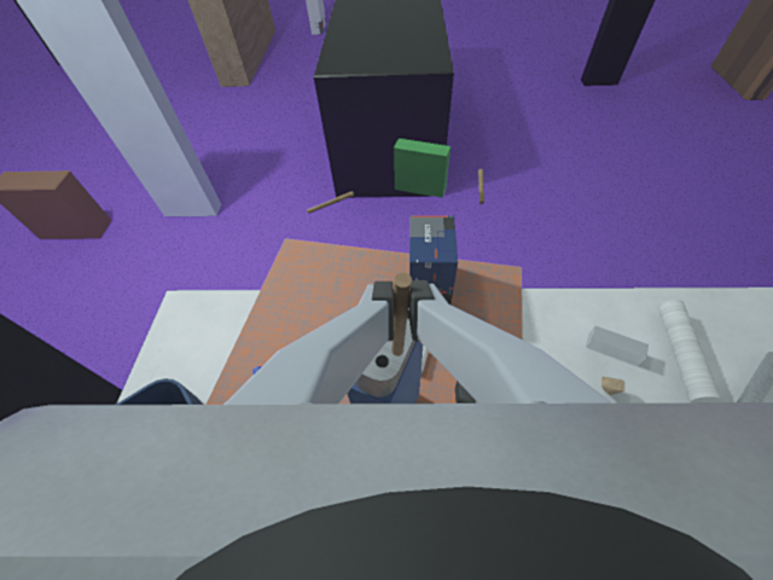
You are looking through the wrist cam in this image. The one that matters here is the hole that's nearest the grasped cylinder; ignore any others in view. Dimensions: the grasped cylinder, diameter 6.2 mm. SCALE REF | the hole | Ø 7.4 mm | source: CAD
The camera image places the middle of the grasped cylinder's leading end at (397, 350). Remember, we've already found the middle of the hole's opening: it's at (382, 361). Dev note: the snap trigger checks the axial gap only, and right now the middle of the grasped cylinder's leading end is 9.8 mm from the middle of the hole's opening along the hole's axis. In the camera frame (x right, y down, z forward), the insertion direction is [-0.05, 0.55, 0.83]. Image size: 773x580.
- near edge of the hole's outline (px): (381, 368)
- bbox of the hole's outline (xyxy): [375, 354, 389, 368]
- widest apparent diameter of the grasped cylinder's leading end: 12 px
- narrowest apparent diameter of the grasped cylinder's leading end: 11 px
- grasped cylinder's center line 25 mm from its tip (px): (399, 328)
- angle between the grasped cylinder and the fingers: 47°
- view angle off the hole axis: 23°
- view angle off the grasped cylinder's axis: 23°
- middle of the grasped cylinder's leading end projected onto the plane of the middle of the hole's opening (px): (396, 358)

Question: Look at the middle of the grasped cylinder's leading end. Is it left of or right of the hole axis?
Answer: right

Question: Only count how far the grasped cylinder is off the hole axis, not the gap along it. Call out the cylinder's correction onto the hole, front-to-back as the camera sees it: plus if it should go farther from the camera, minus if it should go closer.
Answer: -3 mm

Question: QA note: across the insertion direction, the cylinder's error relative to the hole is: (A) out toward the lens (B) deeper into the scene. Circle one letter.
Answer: B

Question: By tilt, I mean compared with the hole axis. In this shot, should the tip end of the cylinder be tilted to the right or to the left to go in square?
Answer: It should be tilted to the left.

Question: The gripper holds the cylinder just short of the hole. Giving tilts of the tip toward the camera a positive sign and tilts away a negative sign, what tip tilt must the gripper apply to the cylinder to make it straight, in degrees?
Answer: +3°

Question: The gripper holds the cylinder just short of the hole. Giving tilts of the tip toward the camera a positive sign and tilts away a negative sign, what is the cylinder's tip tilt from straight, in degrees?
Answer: -3°
